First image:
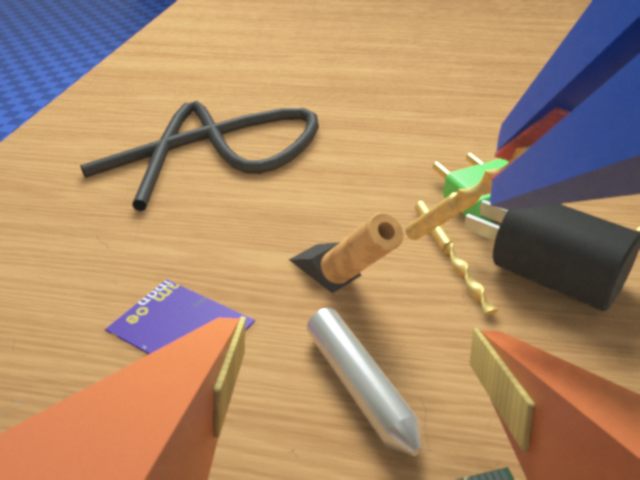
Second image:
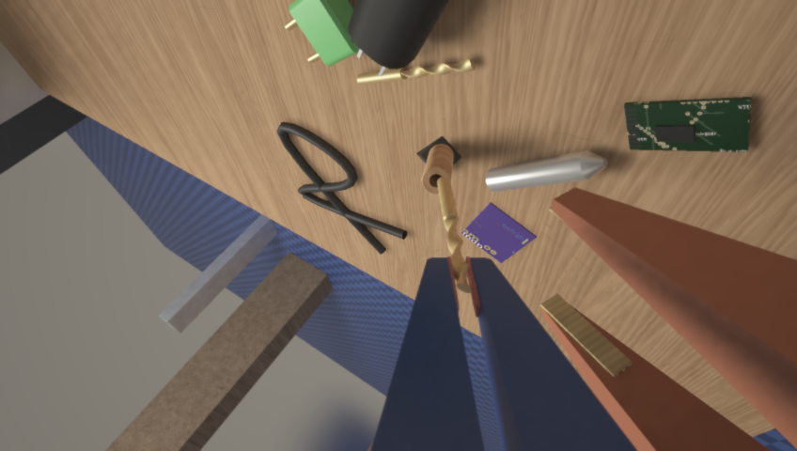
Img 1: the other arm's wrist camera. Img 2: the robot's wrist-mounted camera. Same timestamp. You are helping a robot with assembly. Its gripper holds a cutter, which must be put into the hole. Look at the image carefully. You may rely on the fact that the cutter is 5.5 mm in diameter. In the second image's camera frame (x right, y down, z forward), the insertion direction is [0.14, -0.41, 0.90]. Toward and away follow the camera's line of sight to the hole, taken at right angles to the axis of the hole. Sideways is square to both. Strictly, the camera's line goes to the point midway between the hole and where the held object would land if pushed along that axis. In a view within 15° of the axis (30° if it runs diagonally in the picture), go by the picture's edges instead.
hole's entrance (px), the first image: (386, 230)
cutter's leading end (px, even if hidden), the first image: (413, 232)
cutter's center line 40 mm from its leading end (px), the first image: (474, 191)
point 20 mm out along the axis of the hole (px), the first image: (417, 207)
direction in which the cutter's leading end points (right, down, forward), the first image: [-0.24, 0.24, 0.94]
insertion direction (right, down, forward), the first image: [-0.38, 0.34, 0.86]
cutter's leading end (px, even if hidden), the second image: (443, 181)
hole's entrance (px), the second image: (436, 180)
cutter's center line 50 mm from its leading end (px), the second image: (456, 249)
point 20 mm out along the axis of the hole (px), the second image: (433, 196)
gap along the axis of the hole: 11.6 mm
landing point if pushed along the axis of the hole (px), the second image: (445, 173)
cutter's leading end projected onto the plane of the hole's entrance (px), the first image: (395, 244)
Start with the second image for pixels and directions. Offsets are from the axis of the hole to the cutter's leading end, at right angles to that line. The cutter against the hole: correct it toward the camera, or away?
away
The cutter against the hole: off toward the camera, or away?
toward the camera
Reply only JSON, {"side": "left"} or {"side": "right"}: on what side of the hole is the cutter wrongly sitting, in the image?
{"side": "right"}
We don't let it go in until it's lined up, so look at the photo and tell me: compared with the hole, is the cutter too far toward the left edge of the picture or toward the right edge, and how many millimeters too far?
Toward the right edge, 3.3 mm
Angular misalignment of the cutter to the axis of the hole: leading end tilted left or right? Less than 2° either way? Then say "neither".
left
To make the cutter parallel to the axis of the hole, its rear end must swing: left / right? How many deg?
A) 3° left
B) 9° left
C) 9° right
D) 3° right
B
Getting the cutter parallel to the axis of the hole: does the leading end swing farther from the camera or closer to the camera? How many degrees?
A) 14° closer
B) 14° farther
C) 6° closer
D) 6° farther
D
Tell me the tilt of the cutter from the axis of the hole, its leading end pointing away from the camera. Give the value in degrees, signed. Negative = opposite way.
-6
